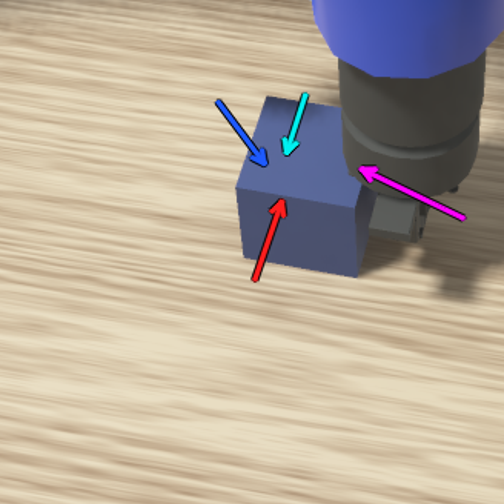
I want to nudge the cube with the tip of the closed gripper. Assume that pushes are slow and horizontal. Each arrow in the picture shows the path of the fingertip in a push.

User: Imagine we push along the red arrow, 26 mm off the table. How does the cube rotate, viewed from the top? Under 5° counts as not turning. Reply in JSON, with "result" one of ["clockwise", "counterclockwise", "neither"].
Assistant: {"result": "clockwise"}
